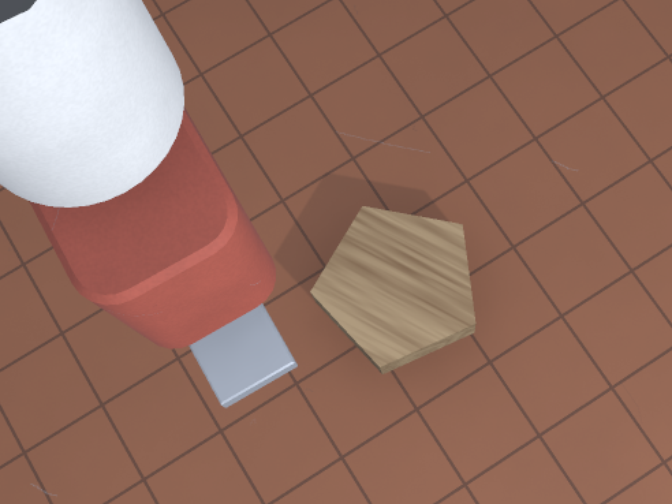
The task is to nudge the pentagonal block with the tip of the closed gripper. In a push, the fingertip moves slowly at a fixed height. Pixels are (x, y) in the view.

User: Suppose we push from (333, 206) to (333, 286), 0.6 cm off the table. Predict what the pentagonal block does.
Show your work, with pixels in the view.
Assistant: In the view, it goes mostly down.
The center of mass is at (399, 287).
The push's line passes left of the center of mass.
Pushing down, left of the center of mass, turns it counterclockwise.
Answer: It slides, and turns counterclockwise by about 20° (seen from above).
